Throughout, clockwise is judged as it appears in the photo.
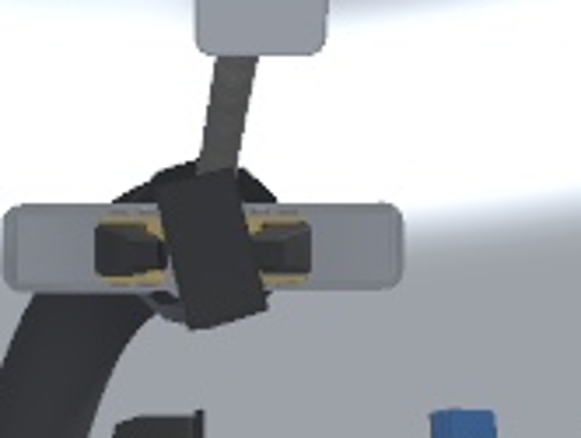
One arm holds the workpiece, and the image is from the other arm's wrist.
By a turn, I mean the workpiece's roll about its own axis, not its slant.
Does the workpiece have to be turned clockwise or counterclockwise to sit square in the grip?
clockwise
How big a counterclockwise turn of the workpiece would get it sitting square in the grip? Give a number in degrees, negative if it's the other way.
-14
